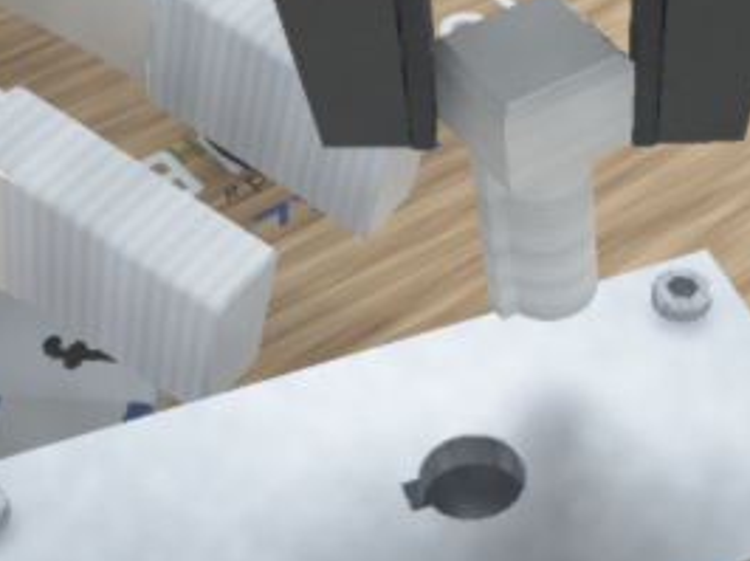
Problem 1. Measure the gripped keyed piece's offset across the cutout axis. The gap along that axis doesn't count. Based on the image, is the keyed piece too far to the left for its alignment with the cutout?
No

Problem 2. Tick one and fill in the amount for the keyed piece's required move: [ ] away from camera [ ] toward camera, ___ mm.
Toward camera, 12.1 mm

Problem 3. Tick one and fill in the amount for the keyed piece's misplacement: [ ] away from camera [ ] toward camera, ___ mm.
Away from camera, 12.1 mm

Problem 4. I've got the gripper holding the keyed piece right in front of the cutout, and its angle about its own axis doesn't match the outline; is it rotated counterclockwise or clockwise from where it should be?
It's rotated 9.7° counterclockwise from where it should be.

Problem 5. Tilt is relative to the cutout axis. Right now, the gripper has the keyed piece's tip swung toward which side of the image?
Right

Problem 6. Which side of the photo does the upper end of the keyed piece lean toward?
The left.

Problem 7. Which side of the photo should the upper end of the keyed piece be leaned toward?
The right.
